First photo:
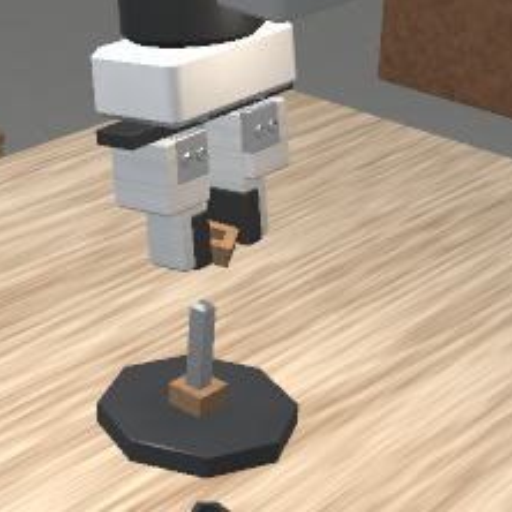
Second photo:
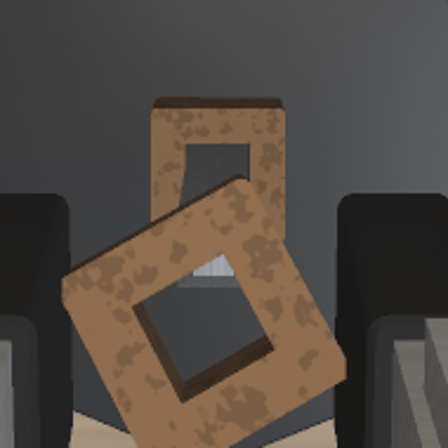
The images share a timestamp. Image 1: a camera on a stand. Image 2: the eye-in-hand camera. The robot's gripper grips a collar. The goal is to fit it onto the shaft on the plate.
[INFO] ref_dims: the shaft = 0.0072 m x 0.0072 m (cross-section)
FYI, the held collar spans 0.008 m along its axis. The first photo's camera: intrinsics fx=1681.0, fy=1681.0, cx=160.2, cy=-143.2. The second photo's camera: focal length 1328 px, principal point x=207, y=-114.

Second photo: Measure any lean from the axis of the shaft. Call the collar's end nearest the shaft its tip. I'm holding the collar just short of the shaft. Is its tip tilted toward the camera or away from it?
Away from the camera.

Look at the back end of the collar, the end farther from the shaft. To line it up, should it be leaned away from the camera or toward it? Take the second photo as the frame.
Away

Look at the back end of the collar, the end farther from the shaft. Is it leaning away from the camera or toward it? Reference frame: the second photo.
Toward it

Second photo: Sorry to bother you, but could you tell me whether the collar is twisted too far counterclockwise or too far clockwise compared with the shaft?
Counterclockwise

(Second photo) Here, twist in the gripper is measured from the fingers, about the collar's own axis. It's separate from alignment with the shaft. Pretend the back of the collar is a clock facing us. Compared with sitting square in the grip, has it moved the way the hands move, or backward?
It has moved backward, 29°.

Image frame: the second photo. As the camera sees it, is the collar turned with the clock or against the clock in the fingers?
against

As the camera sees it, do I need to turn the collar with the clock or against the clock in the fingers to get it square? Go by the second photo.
with

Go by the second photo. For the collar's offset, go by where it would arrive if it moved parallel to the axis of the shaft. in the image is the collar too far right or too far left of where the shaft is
too far left

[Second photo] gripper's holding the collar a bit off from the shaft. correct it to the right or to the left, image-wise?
to the right

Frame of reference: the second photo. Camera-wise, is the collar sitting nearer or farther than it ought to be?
nearer

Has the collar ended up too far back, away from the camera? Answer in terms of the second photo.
No
